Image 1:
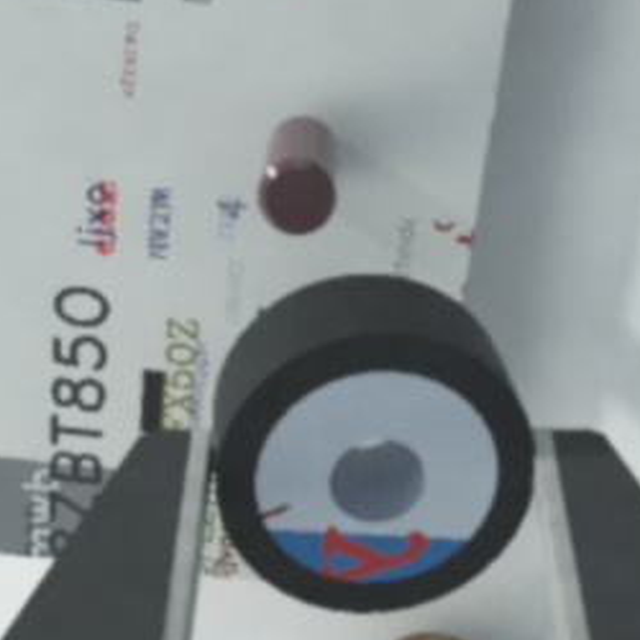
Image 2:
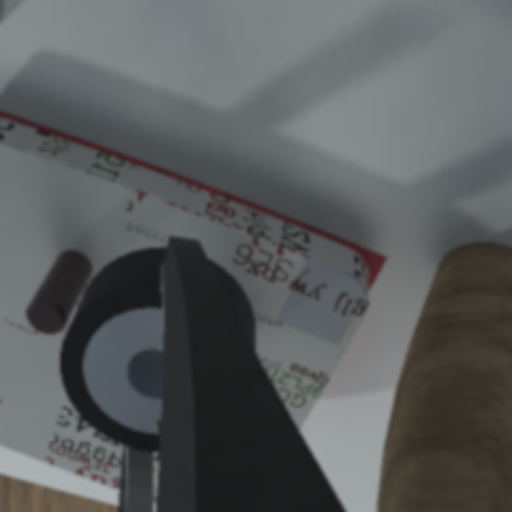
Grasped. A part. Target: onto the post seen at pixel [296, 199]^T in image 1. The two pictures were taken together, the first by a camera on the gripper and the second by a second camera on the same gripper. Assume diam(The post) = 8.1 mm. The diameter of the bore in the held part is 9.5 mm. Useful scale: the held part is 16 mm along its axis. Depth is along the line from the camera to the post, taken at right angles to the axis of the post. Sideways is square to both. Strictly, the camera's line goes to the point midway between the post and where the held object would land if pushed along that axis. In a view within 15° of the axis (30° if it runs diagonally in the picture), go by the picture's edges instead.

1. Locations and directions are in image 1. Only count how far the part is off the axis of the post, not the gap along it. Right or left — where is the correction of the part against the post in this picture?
Left

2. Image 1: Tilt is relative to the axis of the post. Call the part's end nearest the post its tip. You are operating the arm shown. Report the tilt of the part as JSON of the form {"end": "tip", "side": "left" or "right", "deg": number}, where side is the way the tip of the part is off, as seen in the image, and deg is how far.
{"end": "tip", "side": "left", "deg": 6}

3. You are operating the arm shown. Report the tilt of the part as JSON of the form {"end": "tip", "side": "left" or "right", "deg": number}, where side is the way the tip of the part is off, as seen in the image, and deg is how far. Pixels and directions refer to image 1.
{"end": "tip", "side": "left", "deg": 6}

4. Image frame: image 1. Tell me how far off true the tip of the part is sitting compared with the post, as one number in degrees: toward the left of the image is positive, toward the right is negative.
6°

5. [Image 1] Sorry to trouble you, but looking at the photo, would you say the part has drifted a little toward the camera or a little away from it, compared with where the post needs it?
away

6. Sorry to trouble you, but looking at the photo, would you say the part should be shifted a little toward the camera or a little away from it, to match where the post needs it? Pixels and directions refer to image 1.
toward

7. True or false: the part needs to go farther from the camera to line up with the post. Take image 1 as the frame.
False

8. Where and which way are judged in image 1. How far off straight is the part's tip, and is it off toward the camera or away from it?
3°, toward the camera

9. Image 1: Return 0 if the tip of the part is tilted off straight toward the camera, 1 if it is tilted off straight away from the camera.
0

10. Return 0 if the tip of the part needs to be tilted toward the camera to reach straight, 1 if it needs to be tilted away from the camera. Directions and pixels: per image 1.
1
